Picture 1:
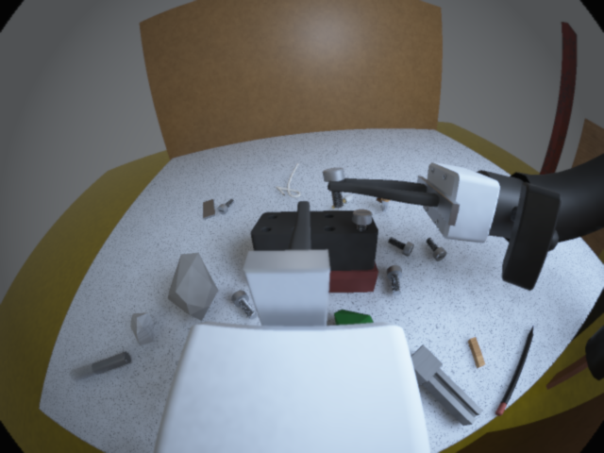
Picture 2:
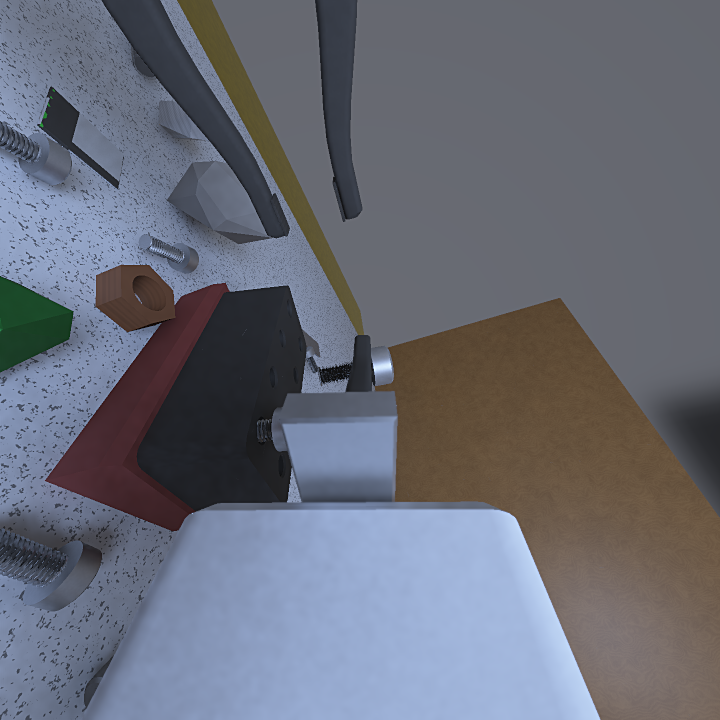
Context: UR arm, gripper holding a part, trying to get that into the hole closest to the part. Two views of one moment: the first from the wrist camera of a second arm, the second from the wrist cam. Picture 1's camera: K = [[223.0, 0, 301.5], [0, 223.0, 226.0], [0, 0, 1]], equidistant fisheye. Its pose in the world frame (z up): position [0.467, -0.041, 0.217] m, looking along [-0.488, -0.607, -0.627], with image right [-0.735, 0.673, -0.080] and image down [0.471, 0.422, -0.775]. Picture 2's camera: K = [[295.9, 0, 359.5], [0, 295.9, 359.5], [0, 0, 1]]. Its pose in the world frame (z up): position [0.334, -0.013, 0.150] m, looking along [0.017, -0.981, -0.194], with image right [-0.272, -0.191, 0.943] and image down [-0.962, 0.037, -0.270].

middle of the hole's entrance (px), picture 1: x=329, y=228
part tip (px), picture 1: x=338, y=206
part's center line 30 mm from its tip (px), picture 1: x=333, y=174
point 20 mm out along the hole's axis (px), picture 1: x=329, y=209
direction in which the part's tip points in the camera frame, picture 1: [0.19, 0.91, 0.38]
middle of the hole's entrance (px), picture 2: x=273, y=377
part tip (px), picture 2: x=319, y=376
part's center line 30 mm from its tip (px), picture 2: x=379, y=365
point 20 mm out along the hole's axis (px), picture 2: x=311, y=373
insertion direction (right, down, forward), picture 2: [-0.99, 0.10, 0.03]
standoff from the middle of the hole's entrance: 25.7 mm
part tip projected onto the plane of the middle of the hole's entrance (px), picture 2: x=267, y=381
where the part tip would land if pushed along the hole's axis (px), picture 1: x=338, y=231

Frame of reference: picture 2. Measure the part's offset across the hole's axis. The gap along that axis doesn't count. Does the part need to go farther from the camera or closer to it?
Farther from the camera, by 10.3 mm.

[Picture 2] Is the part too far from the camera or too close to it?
Too close to the camera, by 10.3 mm.

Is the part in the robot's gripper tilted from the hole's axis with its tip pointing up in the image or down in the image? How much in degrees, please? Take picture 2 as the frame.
down, 4°

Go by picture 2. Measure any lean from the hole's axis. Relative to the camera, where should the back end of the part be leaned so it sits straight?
Toward the camera

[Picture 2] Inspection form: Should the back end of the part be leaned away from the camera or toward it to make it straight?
The back end should be leaned 7° toward the camera.

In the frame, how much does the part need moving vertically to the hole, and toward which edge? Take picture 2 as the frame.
1.8 mm, toward the top edge

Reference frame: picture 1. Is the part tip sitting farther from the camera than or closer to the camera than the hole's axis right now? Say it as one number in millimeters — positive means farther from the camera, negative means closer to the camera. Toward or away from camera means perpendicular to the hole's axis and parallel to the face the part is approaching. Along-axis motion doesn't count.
-5.7

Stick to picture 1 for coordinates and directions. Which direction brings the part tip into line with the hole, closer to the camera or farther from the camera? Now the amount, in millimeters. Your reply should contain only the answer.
farther, 5.7 mm
